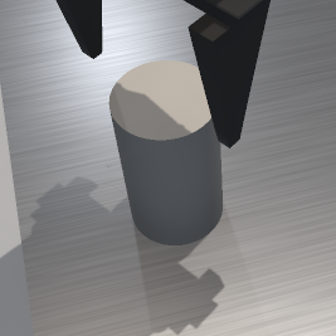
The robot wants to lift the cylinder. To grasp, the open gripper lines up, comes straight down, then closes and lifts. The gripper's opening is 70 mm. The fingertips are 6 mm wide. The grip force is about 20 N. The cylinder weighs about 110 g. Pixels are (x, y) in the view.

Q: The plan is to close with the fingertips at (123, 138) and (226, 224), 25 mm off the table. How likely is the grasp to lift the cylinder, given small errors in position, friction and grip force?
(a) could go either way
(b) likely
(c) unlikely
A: b
